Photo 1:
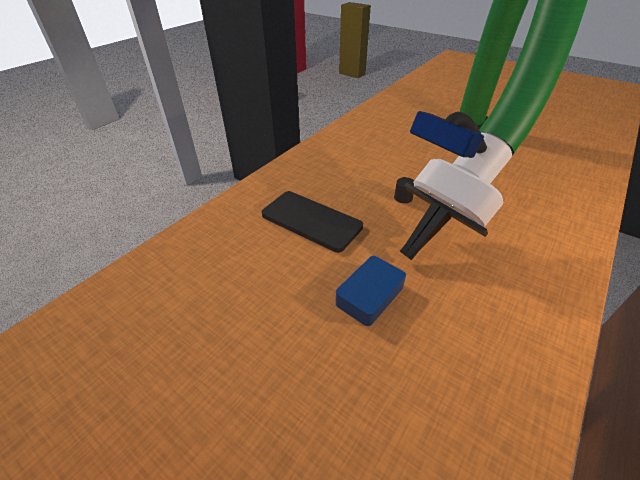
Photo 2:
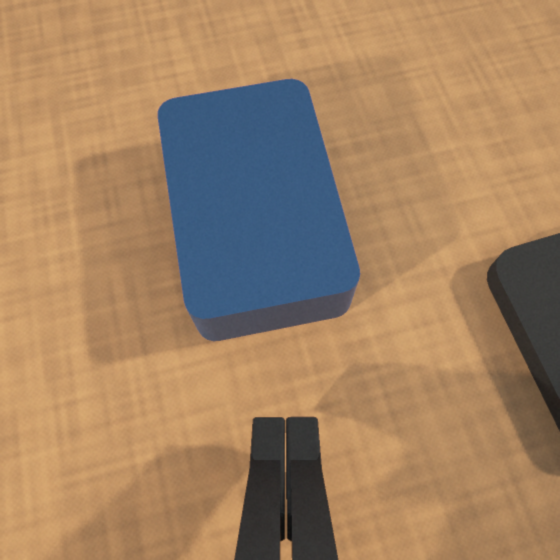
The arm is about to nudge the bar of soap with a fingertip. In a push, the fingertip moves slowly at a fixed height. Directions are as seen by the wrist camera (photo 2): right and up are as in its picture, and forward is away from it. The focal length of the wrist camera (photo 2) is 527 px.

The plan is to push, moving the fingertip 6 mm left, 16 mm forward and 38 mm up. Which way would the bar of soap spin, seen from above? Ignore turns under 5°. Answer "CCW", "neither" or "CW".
neither

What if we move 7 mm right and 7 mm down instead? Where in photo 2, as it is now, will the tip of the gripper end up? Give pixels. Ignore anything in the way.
(311, 453)

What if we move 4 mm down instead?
(285, 445)
